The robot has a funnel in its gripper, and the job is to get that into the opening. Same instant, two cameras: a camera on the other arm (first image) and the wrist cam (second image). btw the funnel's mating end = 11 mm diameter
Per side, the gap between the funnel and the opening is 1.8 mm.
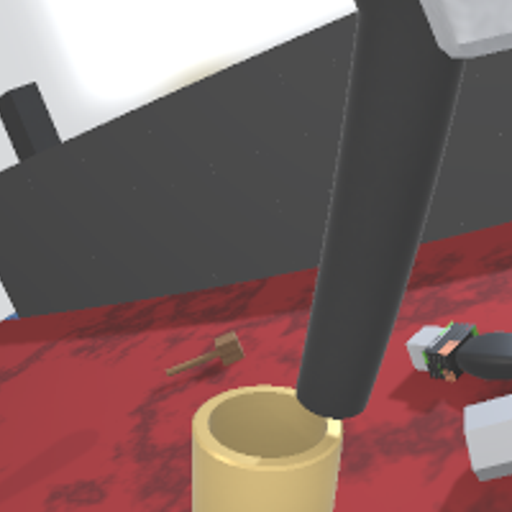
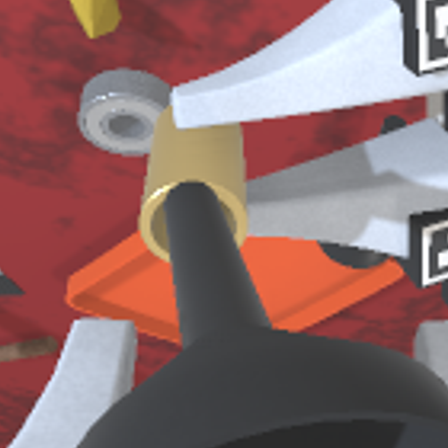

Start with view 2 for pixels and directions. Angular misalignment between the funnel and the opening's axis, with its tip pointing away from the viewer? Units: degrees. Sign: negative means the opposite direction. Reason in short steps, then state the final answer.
Tip at x=190, y=204
50 mm back along its center line: x=243, y=394
If it were straight, that would be at x=178, y=435
The difference has a component of 37.9 px toward the viewer
At about 5.92 px/mm, that's 37.9 / 5.92 = 6.4 mm
Its back end leans asin(6.4 / 50) = 7° that way, so its tip points away from the viewer
=> 7
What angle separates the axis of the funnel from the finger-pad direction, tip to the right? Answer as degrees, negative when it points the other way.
-10
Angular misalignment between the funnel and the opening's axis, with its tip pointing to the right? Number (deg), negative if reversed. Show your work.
Tip at x=190, y=204
50 mm back along its center line: x=243, y=394
If it were straight, that would be at x=178, y=435
The difference has a component of 62.1 px to the right
At about 9.49 px/mm, that's 62.1 / 9.49 = 6.5 mm
Its back end leans asin(6.5 / 50) = 7° that way, so its tip points to the left
=> -7
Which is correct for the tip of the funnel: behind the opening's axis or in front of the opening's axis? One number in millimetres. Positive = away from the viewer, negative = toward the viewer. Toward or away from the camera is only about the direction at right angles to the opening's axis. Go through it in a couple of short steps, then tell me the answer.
View 2: tip at x=190, y=204, opening at x=193, y=227
View 1: tip at x=331, y=394, opening at x=267, y=422
Let g be the gap along the axis, d the offset away from view 2's camera, and s the offset to the right in view 2
s ≈ -0.6 mm
In view 2 it looks -3.7 mm out along the axis: 0.56 g + 0.83 d = -3.7
In view 1 it looks 3.6 mm out along the axis: 0.82 g + 0.05 d - 0.57 s = 3.6
Solving: g = 4.4 mm, d = -7.4 mm
=> -7.4
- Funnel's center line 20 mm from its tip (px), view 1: x=369, y=248
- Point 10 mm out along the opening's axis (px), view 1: x=271, y=351
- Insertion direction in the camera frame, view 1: [-0.01, 0.99, 0.15]
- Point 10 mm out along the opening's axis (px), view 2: x=192, y=261
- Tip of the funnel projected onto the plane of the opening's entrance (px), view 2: x=191, y=191
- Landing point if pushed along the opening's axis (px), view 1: x=328, y=424
